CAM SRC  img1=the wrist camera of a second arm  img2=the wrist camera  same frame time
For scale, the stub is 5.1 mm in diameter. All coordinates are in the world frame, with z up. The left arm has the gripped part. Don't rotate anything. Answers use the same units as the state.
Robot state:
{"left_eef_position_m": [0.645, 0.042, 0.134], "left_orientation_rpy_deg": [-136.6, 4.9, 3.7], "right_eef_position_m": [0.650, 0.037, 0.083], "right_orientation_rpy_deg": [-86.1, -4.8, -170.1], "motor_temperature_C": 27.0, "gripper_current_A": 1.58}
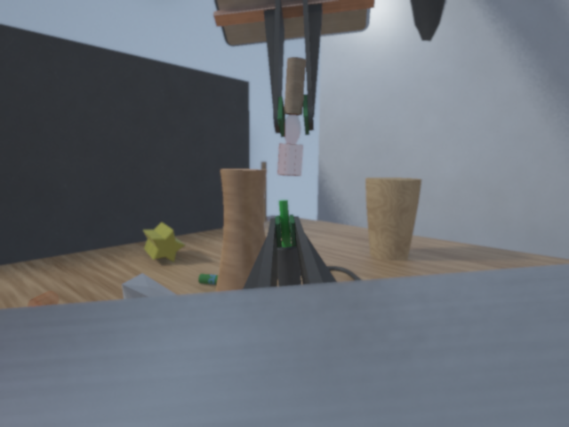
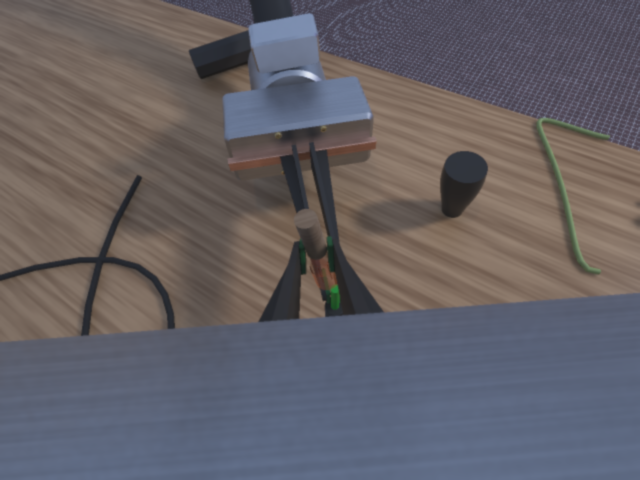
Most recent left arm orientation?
[-136.6, 4.9, 3.7]
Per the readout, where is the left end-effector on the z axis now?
0.134
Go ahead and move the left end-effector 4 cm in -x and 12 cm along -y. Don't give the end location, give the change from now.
[-0.040, -0.120, 0.000]
